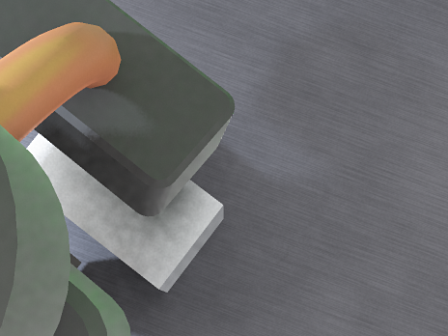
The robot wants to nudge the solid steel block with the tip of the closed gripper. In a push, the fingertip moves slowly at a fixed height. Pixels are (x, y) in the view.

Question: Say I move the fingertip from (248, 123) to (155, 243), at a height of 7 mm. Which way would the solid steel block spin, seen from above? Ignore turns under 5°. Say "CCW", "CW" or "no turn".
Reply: CW
